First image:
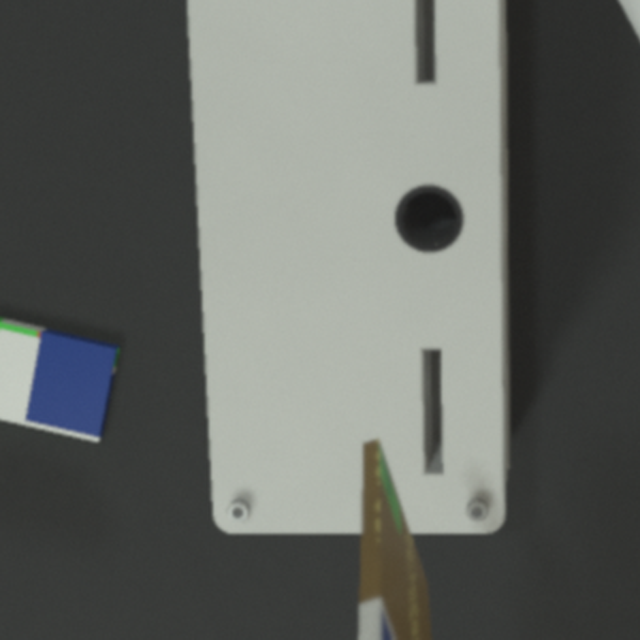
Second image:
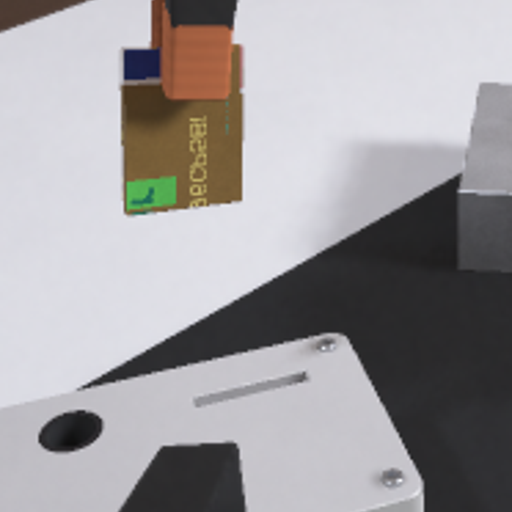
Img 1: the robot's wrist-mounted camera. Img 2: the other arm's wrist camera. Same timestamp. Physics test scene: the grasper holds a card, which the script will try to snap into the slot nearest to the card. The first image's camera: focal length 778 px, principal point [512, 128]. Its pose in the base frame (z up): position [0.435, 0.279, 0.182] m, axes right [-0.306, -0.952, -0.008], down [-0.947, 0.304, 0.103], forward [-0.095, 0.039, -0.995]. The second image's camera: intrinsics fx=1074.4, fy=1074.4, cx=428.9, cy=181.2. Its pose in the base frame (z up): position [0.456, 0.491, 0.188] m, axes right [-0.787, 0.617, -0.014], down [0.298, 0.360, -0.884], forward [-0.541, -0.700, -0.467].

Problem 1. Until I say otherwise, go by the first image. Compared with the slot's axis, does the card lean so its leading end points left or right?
Left
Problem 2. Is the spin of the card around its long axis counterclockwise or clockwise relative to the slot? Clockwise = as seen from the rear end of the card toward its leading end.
Counterclockwise
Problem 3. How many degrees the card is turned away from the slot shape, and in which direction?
14° counterclockwise
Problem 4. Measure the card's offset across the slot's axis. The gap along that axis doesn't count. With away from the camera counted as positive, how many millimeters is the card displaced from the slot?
-8.8 mm
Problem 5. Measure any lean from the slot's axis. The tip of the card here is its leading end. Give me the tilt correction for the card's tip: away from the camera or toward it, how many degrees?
Away from the camera, 5°
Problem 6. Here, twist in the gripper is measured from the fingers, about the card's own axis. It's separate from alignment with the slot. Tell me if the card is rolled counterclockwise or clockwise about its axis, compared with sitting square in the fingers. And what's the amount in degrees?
13 deg counterclockwise
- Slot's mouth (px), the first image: [433, 412]
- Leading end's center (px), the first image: [396, 514]
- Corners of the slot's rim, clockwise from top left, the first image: [422, 349], [440, 349], [443, 474], [425, 474]
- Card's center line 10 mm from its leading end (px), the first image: [398, 572]
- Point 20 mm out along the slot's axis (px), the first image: [420, 467]
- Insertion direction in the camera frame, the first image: [0.01, -0.10, 0.99]
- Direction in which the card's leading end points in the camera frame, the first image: [-0.17, -0.23, 0.96]
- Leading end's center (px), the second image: [184, 207]
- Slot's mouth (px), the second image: [251, 388]
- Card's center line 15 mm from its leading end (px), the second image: [184, 133]
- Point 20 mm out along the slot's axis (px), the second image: [242, 313]
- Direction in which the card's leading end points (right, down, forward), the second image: [-0.05, 0.96, 0.27]
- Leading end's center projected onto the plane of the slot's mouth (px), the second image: [210, 396]
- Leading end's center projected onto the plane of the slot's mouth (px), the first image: [434, 368]
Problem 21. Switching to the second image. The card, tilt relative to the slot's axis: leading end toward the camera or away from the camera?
Toward
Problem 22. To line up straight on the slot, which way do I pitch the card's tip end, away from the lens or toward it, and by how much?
Away from the lens, 11°
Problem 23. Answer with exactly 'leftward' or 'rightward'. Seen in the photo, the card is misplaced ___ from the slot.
leftward
